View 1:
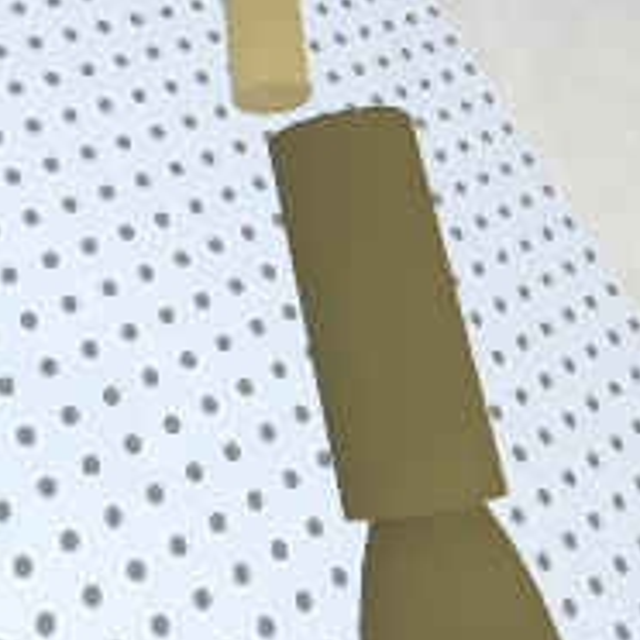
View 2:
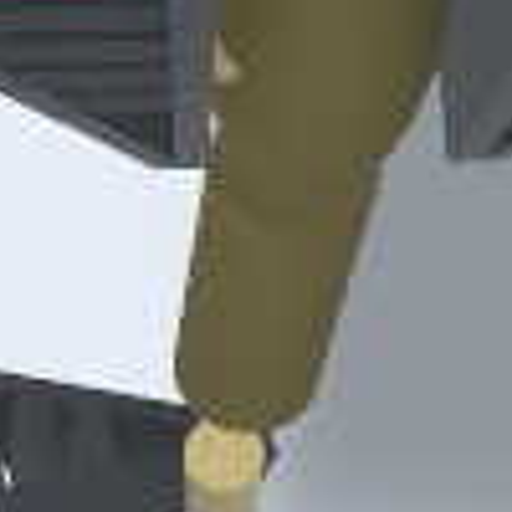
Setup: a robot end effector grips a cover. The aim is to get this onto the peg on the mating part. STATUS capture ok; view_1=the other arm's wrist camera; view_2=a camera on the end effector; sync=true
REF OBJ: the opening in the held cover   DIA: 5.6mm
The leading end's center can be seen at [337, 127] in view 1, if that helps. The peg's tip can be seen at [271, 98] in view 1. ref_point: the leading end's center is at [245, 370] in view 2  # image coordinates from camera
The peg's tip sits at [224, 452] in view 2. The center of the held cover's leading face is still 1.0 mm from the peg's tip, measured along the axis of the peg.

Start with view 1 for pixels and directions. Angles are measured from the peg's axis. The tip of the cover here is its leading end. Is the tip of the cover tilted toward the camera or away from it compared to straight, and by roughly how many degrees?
Toward the camera, 9°

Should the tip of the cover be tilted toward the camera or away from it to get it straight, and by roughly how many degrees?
Away from the camera, 9°

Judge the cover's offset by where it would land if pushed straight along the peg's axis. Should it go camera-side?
Yes.

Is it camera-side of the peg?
No.

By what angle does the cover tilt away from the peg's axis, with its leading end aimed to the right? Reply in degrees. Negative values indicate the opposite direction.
-6

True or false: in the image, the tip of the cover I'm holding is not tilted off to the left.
False

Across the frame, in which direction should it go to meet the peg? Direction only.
left

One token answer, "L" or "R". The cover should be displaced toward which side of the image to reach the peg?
L
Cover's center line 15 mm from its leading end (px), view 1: [391, 359]
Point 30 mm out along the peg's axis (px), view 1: [325, 626]
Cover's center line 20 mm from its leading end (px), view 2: [286, 197]
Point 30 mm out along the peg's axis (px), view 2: [231, 265]
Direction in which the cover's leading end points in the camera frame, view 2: [-0.12, 0.62, 0.78]
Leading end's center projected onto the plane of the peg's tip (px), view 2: [245, 375]
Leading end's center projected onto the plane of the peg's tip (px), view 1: [336, 114]

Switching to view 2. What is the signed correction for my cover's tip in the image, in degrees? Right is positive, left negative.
5°

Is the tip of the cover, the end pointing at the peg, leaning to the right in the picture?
No
